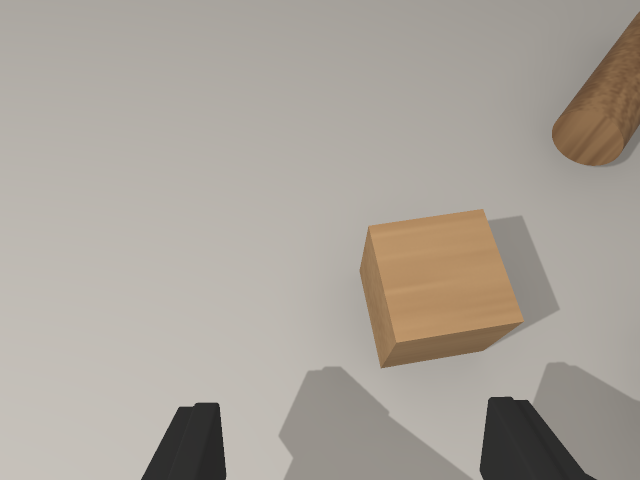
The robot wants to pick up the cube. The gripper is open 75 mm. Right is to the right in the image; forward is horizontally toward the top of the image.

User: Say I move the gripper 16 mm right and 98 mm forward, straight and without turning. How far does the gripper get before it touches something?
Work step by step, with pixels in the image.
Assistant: Path of the gripper's tip: [353, 437] to [388, 158]
Height above the table: 46 mm to 46 mm
After 37 mm, a finger hits the cube at [485, 327].
Answer: About 37 mm
